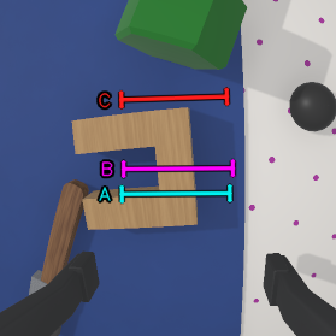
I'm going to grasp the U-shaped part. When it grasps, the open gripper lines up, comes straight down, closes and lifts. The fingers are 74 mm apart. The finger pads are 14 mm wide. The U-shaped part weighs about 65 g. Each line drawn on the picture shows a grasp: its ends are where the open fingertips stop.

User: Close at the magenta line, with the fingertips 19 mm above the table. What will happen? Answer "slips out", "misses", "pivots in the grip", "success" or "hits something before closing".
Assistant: success
